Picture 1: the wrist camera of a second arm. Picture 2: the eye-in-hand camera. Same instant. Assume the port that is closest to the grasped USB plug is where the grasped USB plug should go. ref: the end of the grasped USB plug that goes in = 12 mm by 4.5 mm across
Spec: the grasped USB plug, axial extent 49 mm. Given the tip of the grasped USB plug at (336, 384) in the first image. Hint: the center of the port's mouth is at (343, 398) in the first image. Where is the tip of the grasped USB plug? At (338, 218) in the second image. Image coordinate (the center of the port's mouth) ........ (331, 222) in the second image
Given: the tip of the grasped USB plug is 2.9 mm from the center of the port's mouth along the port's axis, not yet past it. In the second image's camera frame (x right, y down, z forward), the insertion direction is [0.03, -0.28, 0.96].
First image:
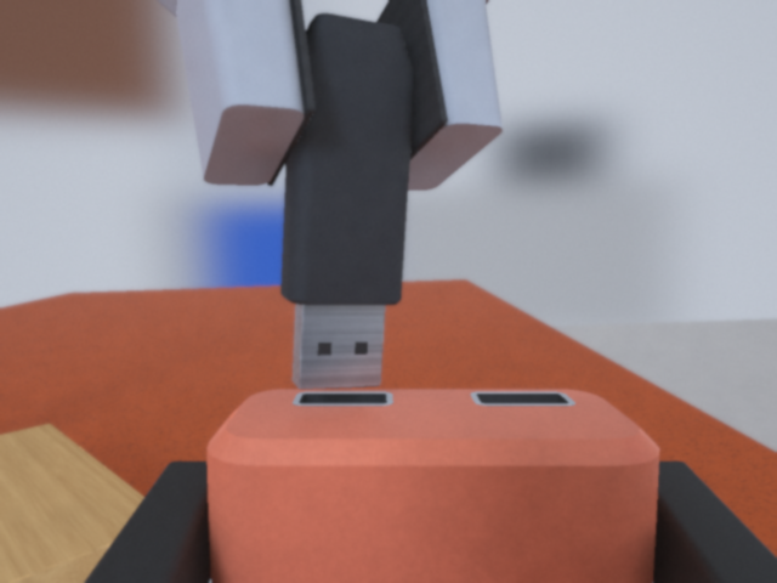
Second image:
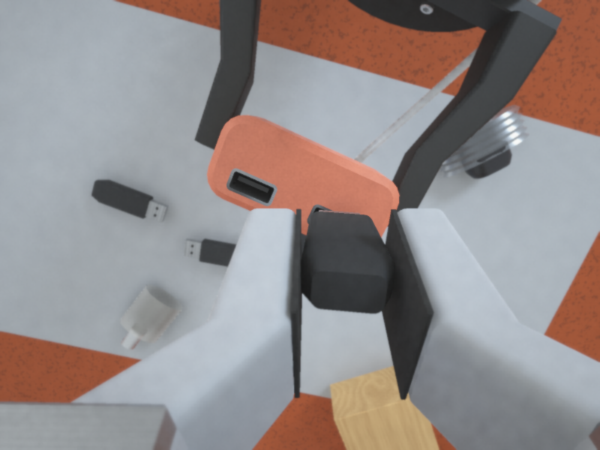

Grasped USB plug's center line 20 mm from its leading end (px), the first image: (343, 243)
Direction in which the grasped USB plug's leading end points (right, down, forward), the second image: [0.08, -0.25, 0.96]
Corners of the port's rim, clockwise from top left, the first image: (302, 393), (386, 393), (387, 404), (298, 404)
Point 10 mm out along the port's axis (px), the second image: (334, 232)
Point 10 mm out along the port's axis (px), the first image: (343, 331)

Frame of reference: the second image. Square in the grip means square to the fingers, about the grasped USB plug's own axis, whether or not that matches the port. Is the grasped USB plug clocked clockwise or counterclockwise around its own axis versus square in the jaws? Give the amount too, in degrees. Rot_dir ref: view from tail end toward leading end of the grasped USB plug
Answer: 4° clockwise
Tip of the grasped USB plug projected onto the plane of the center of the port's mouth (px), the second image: (338, 216)
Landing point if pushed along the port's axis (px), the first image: (336, 404)

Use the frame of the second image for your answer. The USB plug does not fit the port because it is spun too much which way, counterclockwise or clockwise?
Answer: counterclockwise

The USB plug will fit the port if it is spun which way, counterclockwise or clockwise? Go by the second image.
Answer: clockwise

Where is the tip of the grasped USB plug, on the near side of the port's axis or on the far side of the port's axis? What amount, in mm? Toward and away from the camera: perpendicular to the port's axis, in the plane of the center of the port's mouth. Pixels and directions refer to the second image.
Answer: 1.4 mm to the near side

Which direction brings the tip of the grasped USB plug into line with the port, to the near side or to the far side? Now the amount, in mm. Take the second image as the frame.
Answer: 1.4 mm to the far side

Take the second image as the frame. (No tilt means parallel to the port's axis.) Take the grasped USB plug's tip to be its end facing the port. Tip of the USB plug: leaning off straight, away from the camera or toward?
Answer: Away

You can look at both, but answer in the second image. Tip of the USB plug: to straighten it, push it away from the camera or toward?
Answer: Toward
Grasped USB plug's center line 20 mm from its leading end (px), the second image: (341, 238)
